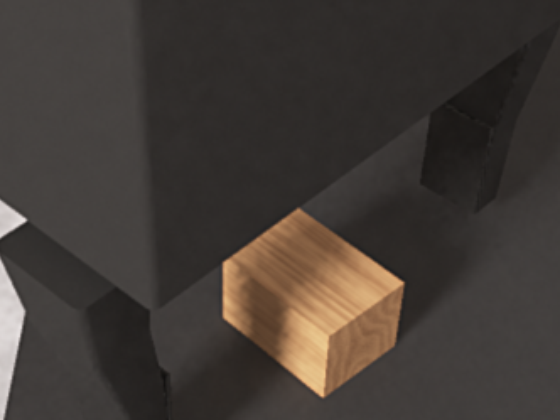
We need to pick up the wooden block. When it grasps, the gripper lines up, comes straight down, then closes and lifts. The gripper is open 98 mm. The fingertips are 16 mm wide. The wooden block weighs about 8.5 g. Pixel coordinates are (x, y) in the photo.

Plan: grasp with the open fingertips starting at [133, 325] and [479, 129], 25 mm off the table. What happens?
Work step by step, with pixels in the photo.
Way in: clear.
Between the pads: nothing. They close 5 mm short of it.
Answer: The fingers miss it, and close on air.
